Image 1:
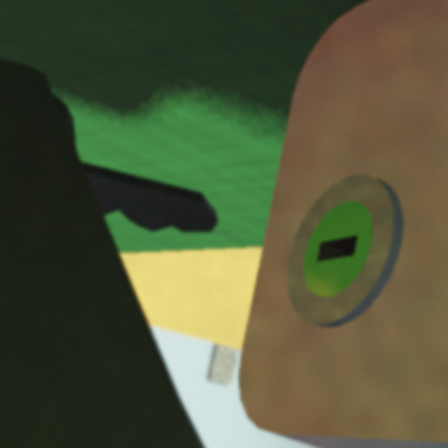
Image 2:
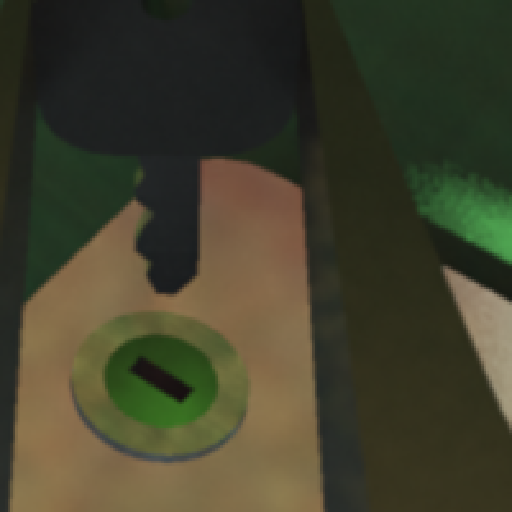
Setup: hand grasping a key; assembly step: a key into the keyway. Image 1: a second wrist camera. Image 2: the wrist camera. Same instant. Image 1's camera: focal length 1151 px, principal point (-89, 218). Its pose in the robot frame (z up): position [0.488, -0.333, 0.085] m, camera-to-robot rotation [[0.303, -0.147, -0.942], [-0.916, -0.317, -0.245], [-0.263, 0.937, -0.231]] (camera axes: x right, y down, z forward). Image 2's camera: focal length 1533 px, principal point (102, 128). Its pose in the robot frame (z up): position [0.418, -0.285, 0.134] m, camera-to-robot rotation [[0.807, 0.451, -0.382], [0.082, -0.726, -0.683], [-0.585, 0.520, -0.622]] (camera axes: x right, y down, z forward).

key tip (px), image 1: (213, 222)
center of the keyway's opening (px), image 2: (161, 379)
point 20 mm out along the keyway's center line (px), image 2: (183, 253)
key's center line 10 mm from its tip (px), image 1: (134, 201)
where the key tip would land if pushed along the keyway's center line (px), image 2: (148, 392)
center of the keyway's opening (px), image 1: (337, 248)
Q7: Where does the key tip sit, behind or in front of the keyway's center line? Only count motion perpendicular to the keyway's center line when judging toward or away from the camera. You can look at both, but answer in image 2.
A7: in front
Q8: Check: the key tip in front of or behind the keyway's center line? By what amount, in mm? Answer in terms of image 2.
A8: in front, 1.9 mm
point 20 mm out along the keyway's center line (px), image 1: (194, 195)
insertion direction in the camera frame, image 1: [0.92, 0.32, 0.25]
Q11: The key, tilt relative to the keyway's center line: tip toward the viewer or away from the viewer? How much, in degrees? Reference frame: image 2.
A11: away, 2 degrees
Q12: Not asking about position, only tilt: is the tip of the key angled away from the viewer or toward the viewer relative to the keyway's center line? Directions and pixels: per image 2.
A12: away
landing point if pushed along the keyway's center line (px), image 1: (333, 266)
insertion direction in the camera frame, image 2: [-0.08, 0.73, 0.68]
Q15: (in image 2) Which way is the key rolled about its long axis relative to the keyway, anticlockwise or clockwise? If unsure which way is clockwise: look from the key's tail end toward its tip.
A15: anticlockwise
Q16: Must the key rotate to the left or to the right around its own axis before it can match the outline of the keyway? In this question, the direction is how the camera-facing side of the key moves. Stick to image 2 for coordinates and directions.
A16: left
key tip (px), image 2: (166, 287)
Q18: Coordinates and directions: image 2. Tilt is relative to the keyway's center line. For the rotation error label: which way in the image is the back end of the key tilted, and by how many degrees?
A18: Left, 6°
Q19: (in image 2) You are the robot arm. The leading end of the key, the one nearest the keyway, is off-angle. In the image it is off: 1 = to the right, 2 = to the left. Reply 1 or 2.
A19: 1
